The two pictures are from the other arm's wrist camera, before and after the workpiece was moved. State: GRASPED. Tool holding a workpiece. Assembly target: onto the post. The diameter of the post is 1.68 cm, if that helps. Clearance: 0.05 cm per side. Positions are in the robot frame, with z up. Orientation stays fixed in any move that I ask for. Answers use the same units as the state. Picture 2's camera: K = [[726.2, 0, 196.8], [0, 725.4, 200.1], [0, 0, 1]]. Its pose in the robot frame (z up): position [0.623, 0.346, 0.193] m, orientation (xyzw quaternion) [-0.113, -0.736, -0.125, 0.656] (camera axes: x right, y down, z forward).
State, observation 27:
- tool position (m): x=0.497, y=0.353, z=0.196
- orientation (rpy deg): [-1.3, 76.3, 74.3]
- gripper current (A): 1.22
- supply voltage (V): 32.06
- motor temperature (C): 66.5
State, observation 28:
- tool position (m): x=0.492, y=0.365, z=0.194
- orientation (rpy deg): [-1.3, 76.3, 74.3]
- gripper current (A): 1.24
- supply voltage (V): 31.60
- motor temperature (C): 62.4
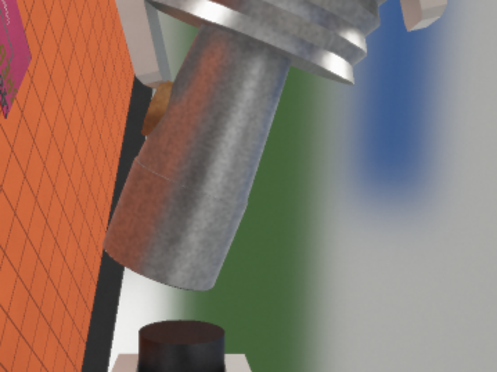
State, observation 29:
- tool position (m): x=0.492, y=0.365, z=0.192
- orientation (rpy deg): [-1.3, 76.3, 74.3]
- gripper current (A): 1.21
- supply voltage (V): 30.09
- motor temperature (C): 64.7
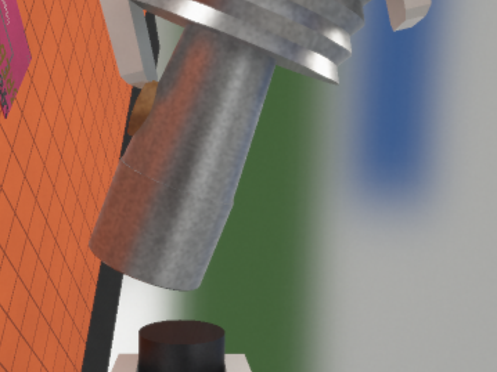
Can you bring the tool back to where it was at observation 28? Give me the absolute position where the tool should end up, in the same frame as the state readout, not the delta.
x=0.492, y=0.365, z=0.194
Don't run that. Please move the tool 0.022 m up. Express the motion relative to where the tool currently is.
x=0.000, y=0.000, z=0.022
